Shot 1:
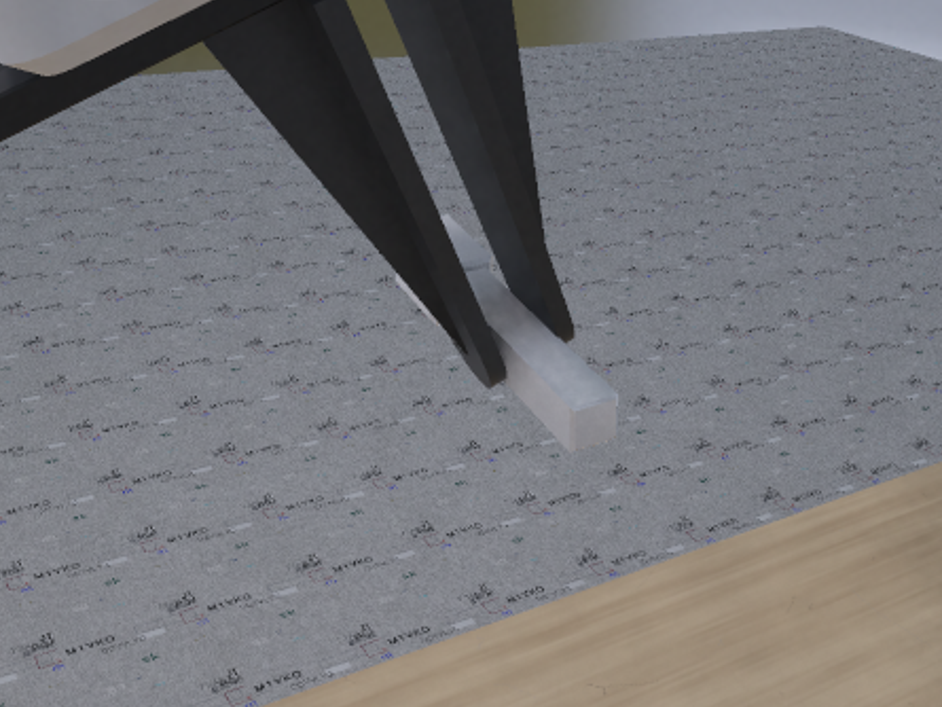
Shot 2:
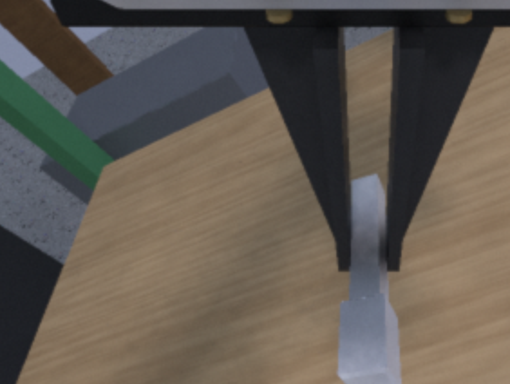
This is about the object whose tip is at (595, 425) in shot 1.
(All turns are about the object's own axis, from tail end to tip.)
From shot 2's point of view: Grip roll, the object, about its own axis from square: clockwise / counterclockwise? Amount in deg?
19° counterclockwise
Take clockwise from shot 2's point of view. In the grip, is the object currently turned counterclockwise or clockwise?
counterclockwise
